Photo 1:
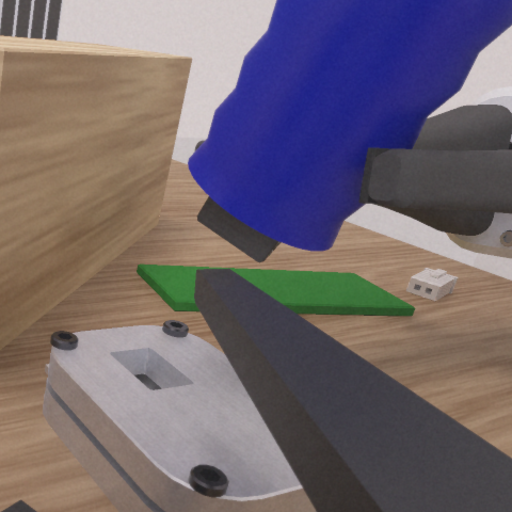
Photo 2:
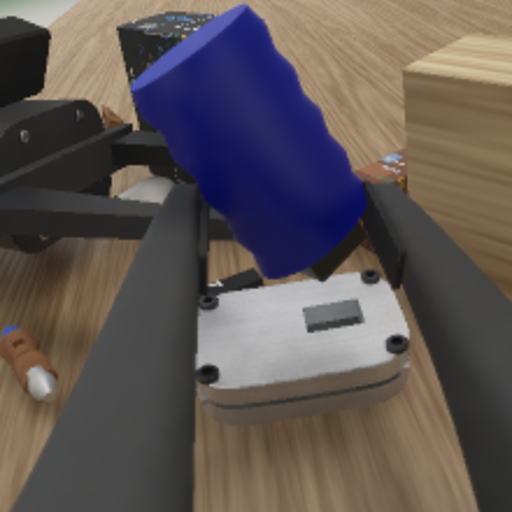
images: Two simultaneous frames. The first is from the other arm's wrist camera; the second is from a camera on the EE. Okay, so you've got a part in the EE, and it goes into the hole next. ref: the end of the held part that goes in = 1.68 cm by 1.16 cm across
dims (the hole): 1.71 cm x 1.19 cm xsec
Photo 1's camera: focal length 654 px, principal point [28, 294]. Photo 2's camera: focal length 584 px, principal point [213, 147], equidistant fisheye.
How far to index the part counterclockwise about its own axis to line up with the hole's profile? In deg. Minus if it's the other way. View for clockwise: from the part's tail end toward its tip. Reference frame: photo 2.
-31
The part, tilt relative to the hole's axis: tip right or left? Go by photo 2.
Right
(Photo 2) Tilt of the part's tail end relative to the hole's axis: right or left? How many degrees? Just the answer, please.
Left, 24 deg
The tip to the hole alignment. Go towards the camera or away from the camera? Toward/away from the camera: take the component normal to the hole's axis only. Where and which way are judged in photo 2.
Away
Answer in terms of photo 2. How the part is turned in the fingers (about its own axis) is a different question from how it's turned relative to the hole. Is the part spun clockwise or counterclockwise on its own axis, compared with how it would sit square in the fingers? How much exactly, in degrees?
Counterclockwise, 30 deg
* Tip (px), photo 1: [237, 231]
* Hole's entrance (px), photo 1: [150, 367]
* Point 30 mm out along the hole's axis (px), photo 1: [178, 241]
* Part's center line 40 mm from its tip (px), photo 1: [352, 61]
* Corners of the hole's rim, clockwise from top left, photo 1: [108, 352], [150, 347], [195, 383], [150, 390]
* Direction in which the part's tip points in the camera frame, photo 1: [-0.28, 0.68, 0.68]
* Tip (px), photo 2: [332, 254]
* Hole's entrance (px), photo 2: [333, 315]
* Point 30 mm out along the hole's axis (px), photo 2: [326, 230]
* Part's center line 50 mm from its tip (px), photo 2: [219, 89]
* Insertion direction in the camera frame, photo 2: [0.17, 0.91, 0.38]
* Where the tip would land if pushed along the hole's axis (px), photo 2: [339, 348]
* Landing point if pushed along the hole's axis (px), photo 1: [203, 362]
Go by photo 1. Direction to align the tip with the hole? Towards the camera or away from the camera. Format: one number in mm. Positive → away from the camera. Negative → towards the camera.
-9.5
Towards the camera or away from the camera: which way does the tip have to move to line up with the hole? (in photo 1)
Towards
